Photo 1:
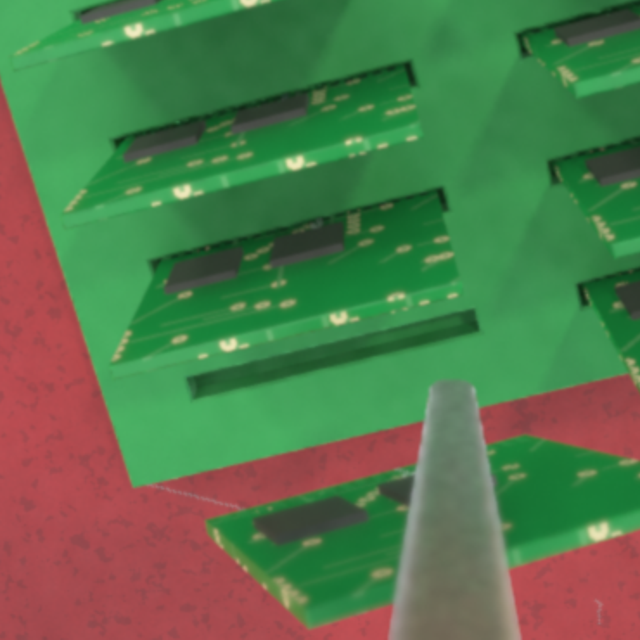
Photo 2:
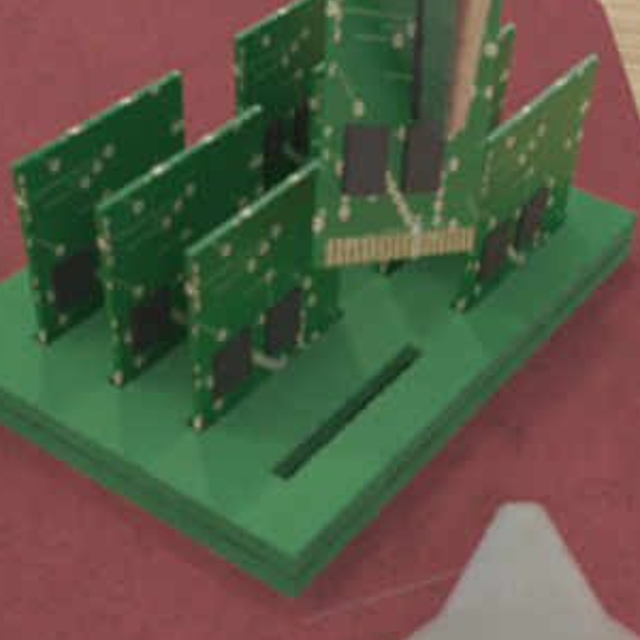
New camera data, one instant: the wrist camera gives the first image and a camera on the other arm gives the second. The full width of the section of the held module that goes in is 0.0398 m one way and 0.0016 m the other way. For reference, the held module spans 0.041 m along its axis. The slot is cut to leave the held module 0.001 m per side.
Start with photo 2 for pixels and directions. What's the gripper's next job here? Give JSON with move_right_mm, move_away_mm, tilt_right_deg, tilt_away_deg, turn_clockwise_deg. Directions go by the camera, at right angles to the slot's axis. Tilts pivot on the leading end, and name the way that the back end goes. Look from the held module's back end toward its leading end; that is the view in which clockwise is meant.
{"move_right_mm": -5.6, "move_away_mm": -1.7, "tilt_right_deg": 1, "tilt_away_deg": -27, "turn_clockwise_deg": -6}
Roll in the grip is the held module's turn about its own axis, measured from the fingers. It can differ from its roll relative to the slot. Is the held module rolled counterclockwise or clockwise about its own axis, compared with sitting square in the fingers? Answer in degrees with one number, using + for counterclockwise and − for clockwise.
4
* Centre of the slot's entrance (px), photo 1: [331, 355]
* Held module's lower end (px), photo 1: [372, 482]
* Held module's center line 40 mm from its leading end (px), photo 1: [529, 550]
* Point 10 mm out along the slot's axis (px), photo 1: [330, 385]
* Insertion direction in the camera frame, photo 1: [0.05, -0.20, 0.98]
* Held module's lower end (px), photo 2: [399, 258]
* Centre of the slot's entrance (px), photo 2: [351, 407]
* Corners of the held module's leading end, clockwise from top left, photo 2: [312, 267], [466, 249], [473, 251], [320, 269]
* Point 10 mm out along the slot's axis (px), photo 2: [354, 363]
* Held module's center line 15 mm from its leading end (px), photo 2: [408, 157]
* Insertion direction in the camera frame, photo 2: [-0.07, 0.65, 0.76]
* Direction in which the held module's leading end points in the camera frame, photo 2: [-0.08, 0.92, 0.38]
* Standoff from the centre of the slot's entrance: 30.5 mm
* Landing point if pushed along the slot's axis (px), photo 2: [383, 404]
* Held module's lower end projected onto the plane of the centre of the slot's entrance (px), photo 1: [368, 373]
